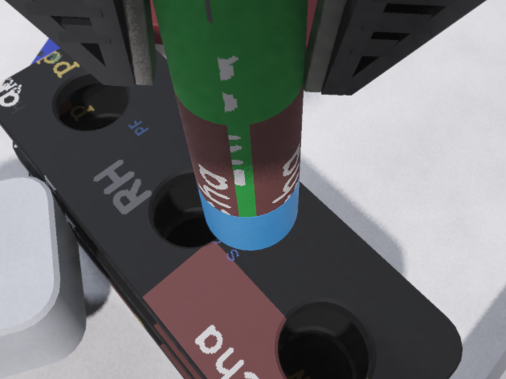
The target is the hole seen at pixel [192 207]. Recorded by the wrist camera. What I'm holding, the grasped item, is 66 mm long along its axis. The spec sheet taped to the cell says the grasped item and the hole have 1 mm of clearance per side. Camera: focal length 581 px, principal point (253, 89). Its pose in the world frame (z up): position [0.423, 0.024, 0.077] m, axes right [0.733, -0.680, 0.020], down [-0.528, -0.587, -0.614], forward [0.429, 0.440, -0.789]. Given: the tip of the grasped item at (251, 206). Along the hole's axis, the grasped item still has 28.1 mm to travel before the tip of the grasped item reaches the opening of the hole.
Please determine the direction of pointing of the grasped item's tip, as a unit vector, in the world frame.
[0.05, -0.03, -1.00]
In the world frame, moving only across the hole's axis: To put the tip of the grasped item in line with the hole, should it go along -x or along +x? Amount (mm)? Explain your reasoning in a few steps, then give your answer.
Move right ≈ -12.7 mm, along [0.79, -0.61, 0.00]
Move to the far side ≈ 15.0 mm, along [0.61, 0.79, 0.00]
x: -12.7 × 0.79 + 15.0 × 0.61 = -0.9 mm
Final answer: 0.9 mm -x
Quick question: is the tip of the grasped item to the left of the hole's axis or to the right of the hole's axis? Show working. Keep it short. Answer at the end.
Tip at (251, 206), hole at (192, 207)
Gap along the axis ≈ 28.1 mm
Pushed straight in, it lands at (249, 261)
Its miss has a component of 53.1 px right
Scale that way ≈ 4.17 px/mm
Offset = 53.1 / 4.17 = 12.7 mm
Final answer: right
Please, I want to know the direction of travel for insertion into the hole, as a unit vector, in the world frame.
[0.00, 0.00, -1.00]
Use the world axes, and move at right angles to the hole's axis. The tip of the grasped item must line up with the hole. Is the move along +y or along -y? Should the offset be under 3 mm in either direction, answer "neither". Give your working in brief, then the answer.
Move right ≈ -12.7 mm, along [0.79, -0.61, 0.00]
Move to the far side ≈ 15.0 mm, along [0.61, 0.79, 0.00]
y: -12.7 × -0.61 + 15.0 × 0.79 = 19.6 mm
Final answer: +y
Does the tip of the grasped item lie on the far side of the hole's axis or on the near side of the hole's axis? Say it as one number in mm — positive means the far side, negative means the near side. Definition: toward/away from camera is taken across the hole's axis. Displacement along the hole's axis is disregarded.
-15.0
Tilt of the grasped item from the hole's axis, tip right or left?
right
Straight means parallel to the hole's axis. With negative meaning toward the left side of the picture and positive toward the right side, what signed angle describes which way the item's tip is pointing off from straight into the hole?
+3°
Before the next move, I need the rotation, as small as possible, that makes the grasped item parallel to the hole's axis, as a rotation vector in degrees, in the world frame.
[2, 3, 0]
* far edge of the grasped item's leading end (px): (246, 165)
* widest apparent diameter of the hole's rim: 83 px
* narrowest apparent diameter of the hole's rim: 74 px
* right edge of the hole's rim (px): (233, 203)
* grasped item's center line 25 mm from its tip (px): (244, 136)
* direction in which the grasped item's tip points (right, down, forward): [0.04, 0.61, 0.79]
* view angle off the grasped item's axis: 26°
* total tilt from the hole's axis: 3°
